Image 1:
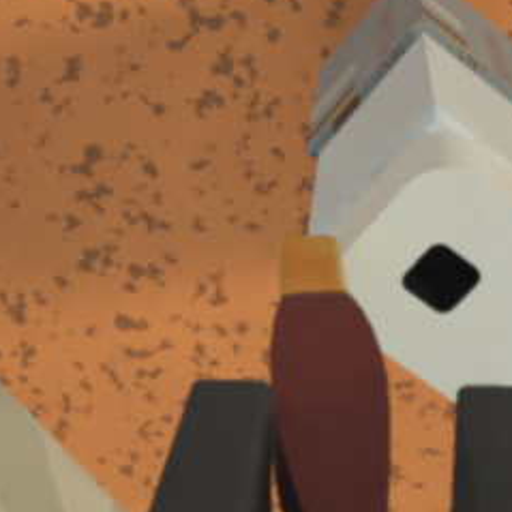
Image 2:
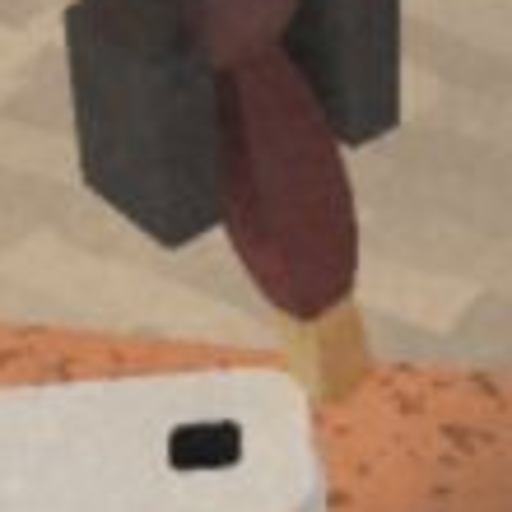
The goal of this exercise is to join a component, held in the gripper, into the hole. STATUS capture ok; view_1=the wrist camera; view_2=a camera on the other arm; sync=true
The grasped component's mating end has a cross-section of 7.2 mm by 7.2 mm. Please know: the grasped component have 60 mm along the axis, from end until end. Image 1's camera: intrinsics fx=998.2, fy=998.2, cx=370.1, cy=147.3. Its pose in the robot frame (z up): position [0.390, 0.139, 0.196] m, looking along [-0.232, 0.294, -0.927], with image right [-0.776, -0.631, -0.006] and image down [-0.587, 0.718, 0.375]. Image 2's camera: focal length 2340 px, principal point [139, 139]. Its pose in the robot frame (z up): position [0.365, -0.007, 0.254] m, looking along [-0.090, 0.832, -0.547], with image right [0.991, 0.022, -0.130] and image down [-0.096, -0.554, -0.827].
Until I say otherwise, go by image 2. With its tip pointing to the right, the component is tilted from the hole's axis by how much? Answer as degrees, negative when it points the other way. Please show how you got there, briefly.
Tip at [334, 378]
30 mm back along its center line: [271, 160]
If it were straight, that would be at [309, 146]
The difference has a component of 39.2 px to the left
At about 10.06 px/mm, that's 39.2 / 10.06 = 3.9 mm
Its rear end leans asin(3.9 / 30) = 7° that way, so its tip points to the right
So: 7

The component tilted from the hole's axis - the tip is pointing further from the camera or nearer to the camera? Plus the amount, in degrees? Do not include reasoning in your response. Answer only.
Further, 2°

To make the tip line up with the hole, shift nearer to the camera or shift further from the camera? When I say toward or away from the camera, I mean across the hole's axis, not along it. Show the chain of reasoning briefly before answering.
Image 2: tip at [334, 378], hole at [205, 445]
Image 1: tip at [308, 261], hole at [441, 279]
Let g be the gap along the axis, d the offset away from image 2's camera, and s the offset to the right in image 2
s ≈ 14.5 mm
In image 2 it looks 5.0 mm out along the axis: 0.76 g + 0.65 d - 0.03 s = 5.0
In image 1 it looks -15.1 mm across the axis (right is positive): -0.69 d - 0.73 s = -15.1
Solving: g = 1.6 mm, d = 6.5 mm
So: Nearer

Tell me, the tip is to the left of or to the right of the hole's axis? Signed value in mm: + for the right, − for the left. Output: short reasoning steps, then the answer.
Tip at [334, 378], hole at [205, 445]
Gap along the axis ≈ 1.4 mm
Pushed straight in, it lands at [335, 388]
Its miss has a component of 136.9 px to the right
Scale that way ≈ 9.44 px/mm
Offset = 136.9 / 9.44 = 14.5 mm
So: 14.5

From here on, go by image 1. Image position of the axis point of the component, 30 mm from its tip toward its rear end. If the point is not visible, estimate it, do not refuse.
[330, 433]

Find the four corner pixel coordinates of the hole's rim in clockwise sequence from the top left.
[437, 239], [485, 275], [444, 317], [397, 282]

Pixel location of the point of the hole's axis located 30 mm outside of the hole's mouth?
[460, 443]

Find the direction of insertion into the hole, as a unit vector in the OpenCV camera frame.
[0.01, -0.37, 0.93]

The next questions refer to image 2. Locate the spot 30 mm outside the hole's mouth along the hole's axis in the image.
[170, 214]

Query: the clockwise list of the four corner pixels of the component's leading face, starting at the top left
[288, 382], [337, 345], [381, 373], [331, 411]

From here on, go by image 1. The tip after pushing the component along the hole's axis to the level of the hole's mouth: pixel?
[308, 255]

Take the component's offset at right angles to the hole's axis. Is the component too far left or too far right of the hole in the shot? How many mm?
Left, 15.6 mm
